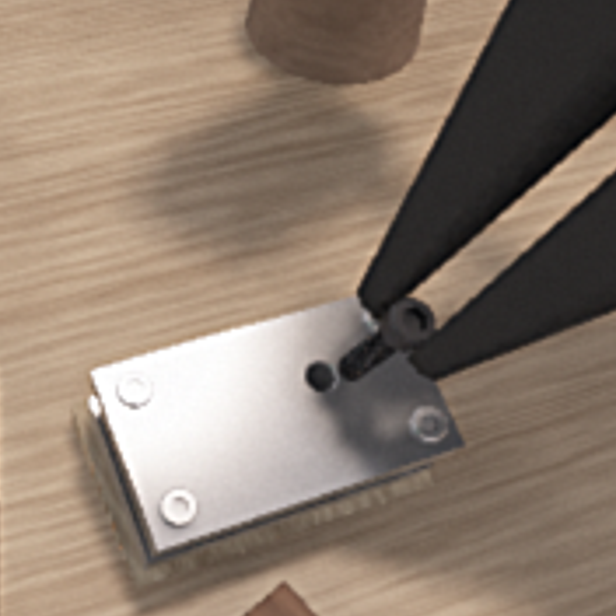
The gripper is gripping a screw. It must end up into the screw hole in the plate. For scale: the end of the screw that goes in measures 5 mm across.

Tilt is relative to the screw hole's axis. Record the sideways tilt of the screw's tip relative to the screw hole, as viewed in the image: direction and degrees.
Left, 5.6°

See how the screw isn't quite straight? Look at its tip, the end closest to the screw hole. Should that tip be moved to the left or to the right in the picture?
Right

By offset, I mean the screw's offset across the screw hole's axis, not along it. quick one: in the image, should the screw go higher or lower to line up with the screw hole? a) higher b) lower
b

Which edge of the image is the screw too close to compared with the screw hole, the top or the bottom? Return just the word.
top

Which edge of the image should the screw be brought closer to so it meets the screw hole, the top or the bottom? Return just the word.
bottom

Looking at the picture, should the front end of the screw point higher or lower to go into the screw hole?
lower

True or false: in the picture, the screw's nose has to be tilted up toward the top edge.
False

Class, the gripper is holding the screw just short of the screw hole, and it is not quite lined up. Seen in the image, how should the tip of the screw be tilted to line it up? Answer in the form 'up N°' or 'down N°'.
down 3.0°

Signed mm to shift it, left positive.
5.2 mm

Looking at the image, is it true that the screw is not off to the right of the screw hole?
No
